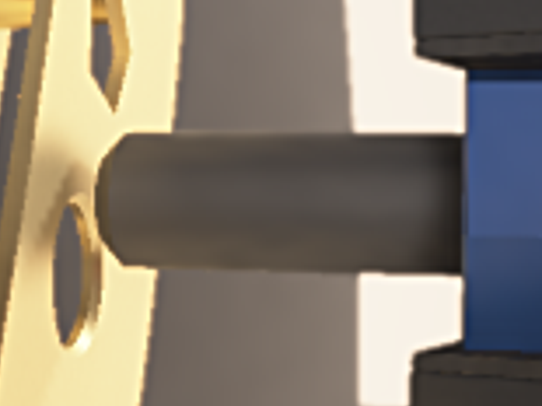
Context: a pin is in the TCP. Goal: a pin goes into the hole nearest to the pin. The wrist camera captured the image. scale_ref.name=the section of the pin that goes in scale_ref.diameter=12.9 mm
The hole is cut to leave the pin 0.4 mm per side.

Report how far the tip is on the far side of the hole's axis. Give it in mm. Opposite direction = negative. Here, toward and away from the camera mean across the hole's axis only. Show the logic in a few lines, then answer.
Tip at (108, 199), hole at (79, 275)
Gap along the axis ≈ 1.7 mm
Pushed straight in, it lands at (91, 199)
Its miss has a component of 10.7 px to the far side
Scale that way ≈ 3.18 px/mm
Offset = 10.7 / 3.18 = 3.4 mm
Final answer: 3.4
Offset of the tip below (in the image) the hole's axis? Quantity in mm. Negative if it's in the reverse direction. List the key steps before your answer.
Tip at (108, 199), hole at (79, 275)
Gap along the axis ≈ 1.7 mm
Pushed straight in, it lands at (91, 199)
Its miss has a component of 76.3 px toward the top of the picture
Scale that way ≈ 10.54 px/mm
Offset = 76.3 / 10.54 = 7.2 mm
Final answer: -7.2
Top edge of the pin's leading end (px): (108, 153)
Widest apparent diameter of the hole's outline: 146 px
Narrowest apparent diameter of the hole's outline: 45 px
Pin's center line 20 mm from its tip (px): (314, 202)
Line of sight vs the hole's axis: 72 degrees
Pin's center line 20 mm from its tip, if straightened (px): (314, 202)
